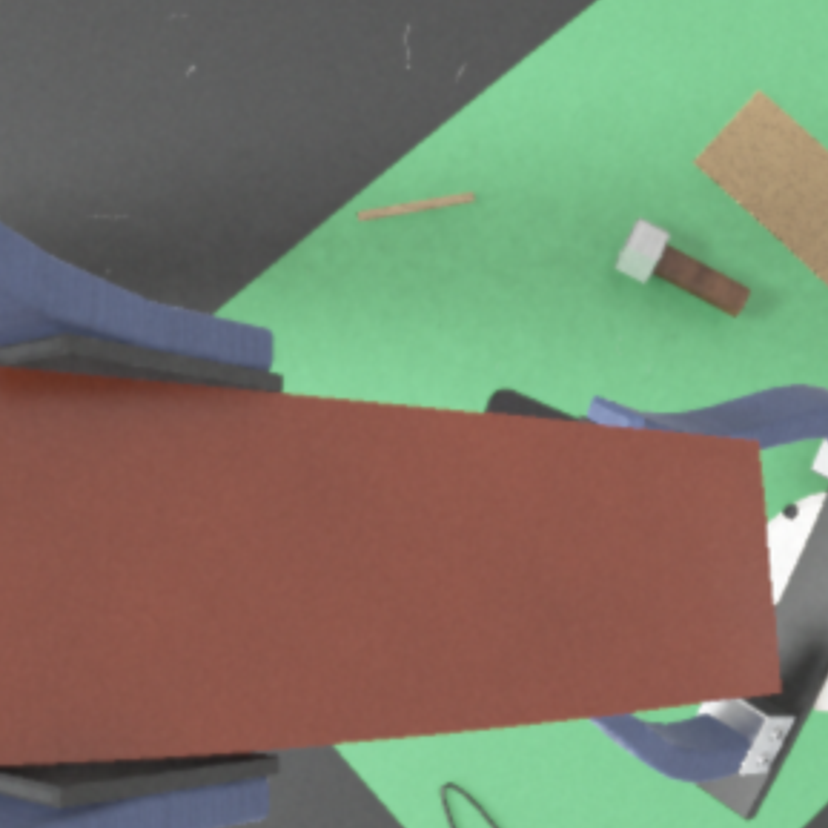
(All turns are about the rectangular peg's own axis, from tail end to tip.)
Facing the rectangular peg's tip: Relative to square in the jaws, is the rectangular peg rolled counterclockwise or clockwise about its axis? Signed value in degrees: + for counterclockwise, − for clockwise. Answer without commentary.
-6
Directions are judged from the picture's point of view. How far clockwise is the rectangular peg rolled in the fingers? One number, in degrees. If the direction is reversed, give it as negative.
-6
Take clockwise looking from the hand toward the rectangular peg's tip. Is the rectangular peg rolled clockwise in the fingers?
no
